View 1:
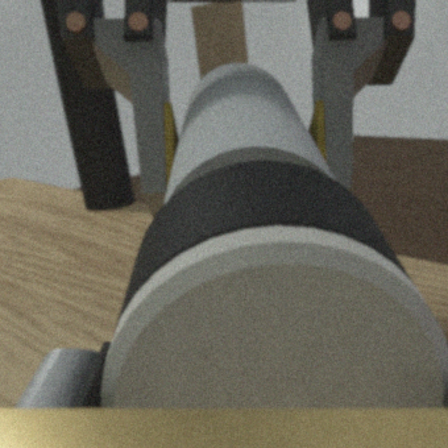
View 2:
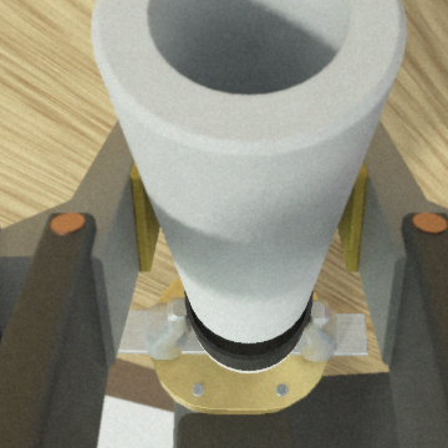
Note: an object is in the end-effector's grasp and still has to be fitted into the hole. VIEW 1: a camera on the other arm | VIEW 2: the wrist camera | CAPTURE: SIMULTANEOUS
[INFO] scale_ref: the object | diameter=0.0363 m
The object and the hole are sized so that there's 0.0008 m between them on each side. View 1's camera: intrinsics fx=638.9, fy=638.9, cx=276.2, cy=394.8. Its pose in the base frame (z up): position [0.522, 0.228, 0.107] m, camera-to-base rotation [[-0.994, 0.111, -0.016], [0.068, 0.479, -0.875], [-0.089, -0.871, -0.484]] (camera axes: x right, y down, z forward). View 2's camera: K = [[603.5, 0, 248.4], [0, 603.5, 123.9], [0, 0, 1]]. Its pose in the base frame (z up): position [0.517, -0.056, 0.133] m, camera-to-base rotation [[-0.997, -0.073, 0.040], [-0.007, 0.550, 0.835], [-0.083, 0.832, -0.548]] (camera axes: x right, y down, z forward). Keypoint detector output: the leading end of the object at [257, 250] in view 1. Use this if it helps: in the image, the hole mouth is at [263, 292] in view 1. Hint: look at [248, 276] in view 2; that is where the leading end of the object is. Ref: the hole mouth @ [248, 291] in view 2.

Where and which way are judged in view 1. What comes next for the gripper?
It's lined up and straight, so slide it straight in.
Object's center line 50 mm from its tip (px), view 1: [247, 177]
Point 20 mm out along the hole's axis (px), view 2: [248, 275]
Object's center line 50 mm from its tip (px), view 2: [248, 217]
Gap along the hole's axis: 18 mm
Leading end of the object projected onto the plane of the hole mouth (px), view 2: [248, 291]
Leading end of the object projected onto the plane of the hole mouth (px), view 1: [263, 292]
